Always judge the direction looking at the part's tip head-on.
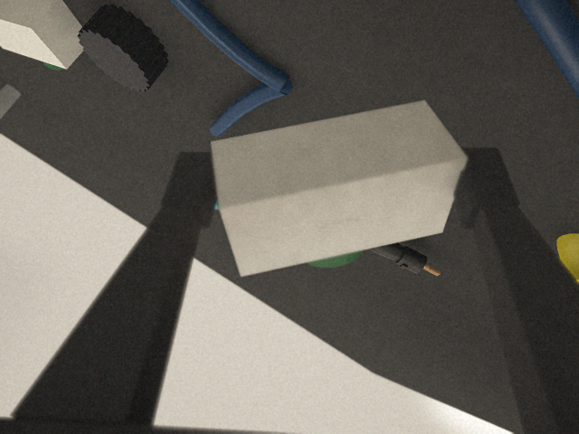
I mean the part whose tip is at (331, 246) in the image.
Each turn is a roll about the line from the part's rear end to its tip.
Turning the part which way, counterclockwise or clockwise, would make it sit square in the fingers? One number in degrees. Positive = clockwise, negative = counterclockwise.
-16
